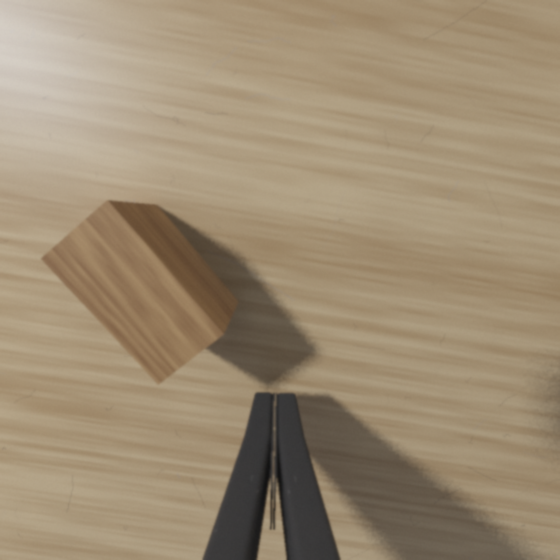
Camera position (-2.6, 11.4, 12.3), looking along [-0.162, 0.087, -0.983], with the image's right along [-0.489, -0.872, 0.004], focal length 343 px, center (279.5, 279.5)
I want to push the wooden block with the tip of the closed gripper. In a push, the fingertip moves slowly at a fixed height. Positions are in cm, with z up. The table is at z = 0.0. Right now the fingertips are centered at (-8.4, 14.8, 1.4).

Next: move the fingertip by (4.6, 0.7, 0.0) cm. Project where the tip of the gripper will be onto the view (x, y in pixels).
(188, 312)

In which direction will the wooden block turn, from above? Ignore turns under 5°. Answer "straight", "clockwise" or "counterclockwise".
straight
